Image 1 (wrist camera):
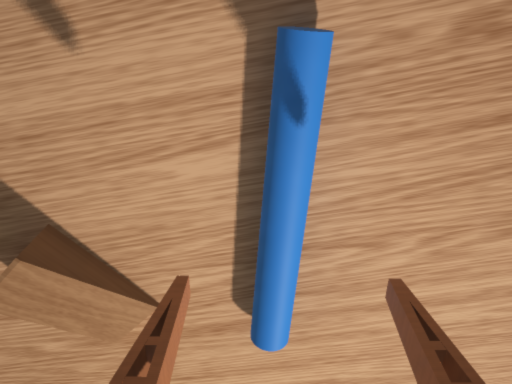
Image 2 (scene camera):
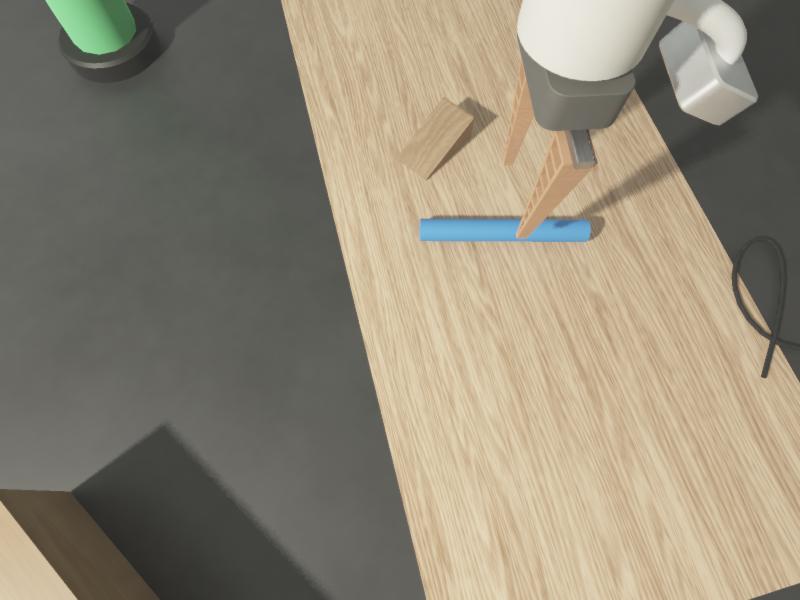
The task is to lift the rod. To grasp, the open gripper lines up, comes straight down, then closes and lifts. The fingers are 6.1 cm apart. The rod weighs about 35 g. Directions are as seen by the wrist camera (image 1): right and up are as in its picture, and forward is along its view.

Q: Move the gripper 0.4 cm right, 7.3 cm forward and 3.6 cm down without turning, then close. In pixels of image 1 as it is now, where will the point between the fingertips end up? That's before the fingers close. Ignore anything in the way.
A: [283, 323]

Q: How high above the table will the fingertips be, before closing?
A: 0.6 cm

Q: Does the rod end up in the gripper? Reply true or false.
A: true

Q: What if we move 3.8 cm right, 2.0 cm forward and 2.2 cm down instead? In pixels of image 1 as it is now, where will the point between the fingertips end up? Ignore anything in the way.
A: [388, 333]

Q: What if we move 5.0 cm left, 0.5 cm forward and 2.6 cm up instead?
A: [131, 201]
